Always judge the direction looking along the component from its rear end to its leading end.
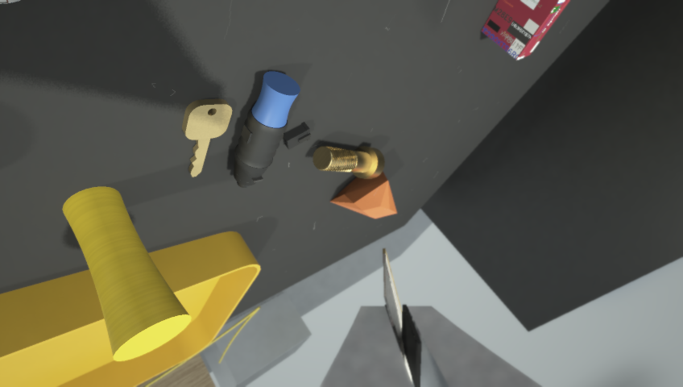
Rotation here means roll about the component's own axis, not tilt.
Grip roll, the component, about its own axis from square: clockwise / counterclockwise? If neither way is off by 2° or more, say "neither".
counterclockwise
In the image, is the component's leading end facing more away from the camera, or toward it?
away
